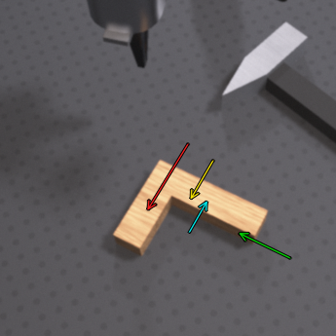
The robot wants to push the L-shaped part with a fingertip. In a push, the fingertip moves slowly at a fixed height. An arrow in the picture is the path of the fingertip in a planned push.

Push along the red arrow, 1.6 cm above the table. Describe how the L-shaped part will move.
It slides, and turns counterclockwise by about 35° (seen from above).

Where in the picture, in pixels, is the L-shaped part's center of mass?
(185, 207)

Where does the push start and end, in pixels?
From (187, 144) to (148, 209)
